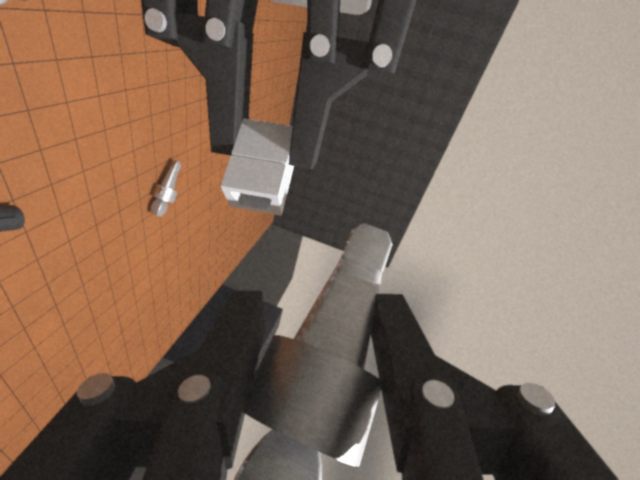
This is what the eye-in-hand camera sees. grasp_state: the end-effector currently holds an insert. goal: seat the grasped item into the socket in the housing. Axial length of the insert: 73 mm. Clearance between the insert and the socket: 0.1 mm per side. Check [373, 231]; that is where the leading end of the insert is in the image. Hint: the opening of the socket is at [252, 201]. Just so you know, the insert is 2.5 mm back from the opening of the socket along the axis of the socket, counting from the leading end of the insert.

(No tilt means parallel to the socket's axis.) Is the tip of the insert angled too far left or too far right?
Too far right

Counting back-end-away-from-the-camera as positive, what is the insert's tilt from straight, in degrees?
-3.6 degrees

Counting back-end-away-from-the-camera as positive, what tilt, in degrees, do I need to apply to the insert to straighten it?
3.6 degrees

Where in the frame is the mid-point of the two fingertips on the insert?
[318, 312]

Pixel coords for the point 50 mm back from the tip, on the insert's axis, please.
[300, 426]

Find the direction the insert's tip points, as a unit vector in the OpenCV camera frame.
[0.38, -0.82, 0.44]

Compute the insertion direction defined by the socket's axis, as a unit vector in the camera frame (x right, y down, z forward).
[0.16, -0.91, 0.38]

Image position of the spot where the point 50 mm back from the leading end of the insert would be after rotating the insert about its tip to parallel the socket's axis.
[350, 440]

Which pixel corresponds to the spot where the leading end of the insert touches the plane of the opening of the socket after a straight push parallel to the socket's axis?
[374, 223]

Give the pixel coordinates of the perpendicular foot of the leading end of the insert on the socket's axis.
[250, 209]
